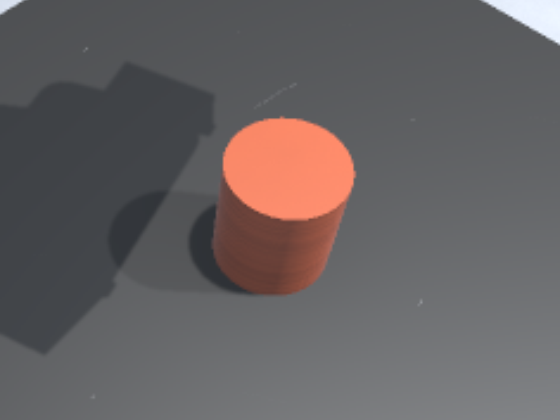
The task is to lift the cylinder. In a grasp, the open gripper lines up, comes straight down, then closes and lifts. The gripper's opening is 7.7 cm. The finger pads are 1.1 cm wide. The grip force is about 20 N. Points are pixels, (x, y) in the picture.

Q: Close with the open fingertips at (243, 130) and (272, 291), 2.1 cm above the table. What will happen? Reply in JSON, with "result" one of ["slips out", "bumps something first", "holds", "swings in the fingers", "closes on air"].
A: {"result": "holds"}
